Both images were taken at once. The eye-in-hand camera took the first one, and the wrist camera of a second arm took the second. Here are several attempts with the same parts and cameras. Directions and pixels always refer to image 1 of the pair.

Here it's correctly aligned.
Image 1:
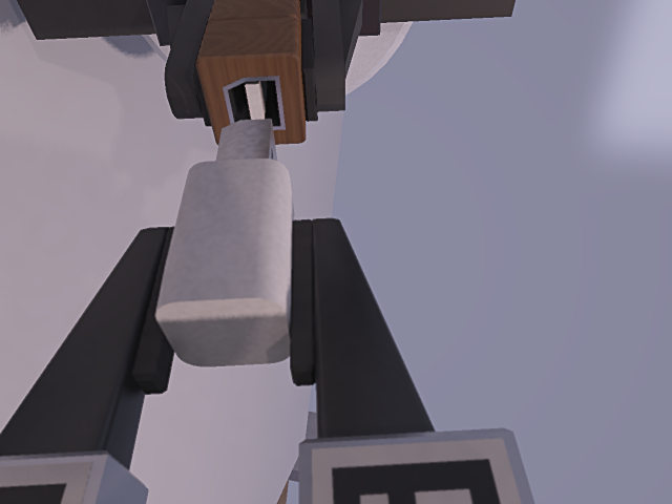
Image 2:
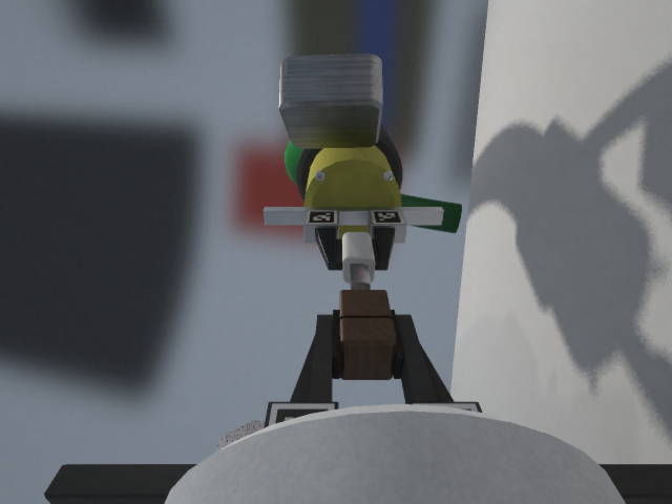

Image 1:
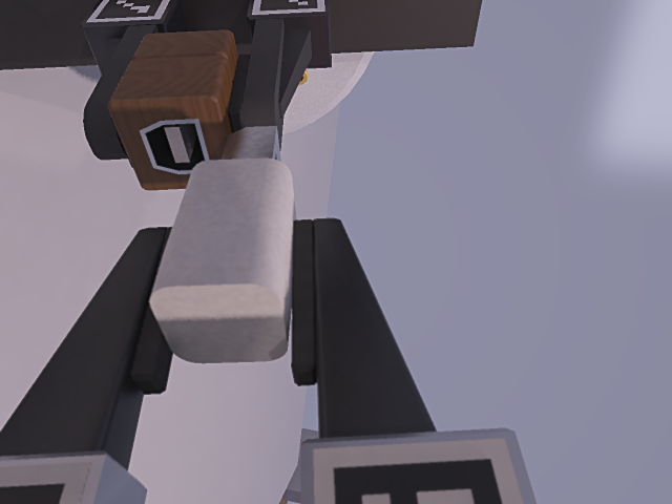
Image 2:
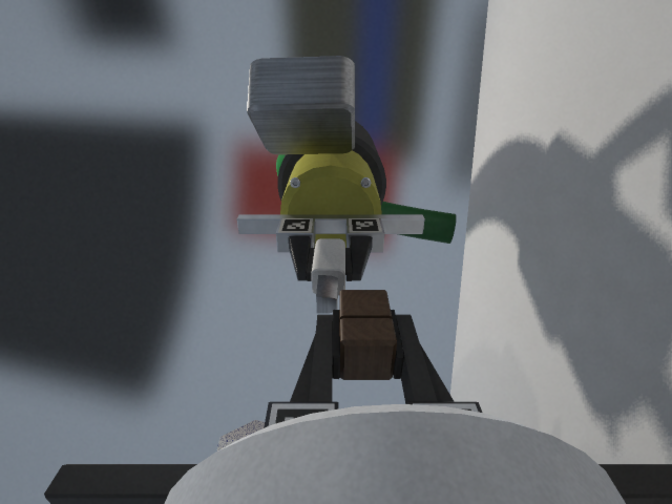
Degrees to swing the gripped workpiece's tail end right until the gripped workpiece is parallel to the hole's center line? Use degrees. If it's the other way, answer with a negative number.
3

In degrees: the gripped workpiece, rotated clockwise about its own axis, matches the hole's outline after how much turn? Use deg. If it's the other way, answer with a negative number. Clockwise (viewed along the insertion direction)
0
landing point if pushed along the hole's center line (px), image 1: [256, 144]
